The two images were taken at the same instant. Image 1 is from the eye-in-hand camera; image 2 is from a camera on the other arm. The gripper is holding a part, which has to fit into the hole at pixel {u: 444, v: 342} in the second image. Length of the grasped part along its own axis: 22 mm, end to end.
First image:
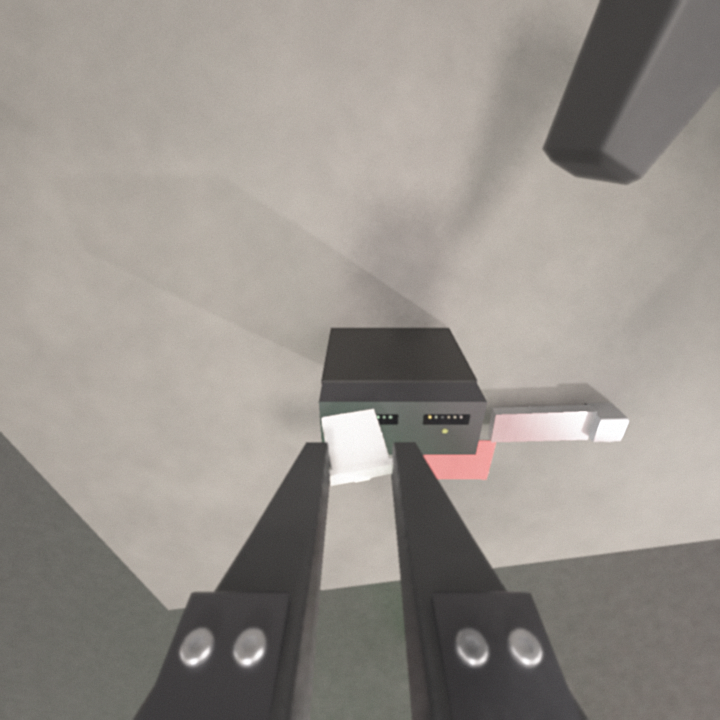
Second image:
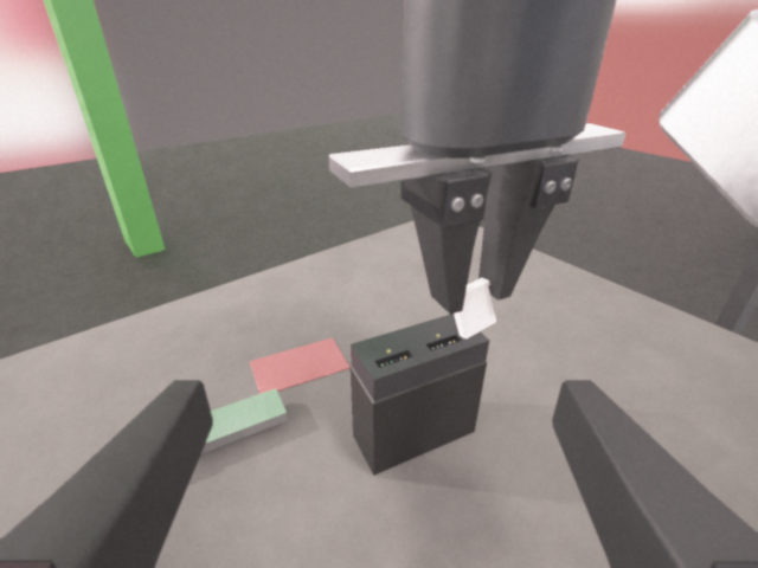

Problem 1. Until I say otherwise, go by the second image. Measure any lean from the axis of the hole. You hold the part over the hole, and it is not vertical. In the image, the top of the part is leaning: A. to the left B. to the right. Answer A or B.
A
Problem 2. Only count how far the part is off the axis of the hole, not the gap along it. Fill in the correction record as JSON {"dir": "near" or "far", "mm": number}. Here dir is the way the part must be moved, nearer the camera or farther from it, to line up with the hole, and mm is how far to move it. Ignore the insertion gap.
{"dir": "far", "mm": 2.8}
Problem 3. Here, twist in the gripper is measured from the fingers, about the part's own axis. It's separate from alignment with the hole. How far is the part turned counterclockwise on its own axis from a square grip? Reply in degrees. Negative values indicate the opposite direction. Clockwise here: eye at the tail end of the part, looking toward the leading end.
-2
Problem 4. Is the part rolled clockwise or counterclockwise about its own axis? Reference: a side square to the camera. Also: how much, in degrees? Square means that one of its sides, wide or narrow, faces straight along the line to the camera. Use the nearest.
29° counterclockwise
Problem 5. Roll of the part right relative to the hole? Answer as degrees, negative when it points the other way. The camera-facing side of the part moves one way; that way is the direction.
0
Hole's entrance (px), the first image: (375, 419)
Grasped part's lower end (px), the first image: (348, 417)
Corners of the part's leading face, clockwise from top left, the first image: (321, 417), (373, 408), (372, 417), (322, 426)
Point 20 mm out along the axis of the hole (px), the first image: (377, 456)
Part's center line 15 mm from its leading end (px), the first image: (357, 454)
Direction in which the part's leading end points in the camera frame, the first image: [-0.22, -0.67, 0.71]
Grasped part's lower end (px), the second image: (478, 328)
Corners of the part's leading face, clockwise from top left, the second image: (459, 335), (490, 318), (496, 321), (465, 339)
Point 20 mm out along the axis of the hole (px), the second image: (447, 309)
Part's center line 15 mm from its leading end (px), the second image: (471, 301)
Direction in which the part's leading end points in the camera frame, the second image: [0.30, 0.87, 0.40]
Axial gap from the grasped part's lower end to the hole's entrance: 0.0137 m
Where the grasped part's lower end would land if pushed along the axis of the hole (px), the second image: (474, 350)
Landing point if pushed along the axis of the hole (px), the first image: (349, 394)
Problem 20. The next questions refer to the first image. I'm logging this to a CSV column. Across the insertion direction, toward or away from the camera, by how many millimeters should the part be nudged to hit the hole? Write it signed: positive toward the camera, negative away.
-11.9
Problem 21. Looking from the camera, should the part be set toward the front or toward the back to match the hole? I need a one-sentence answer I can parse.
It should be set toward the back.
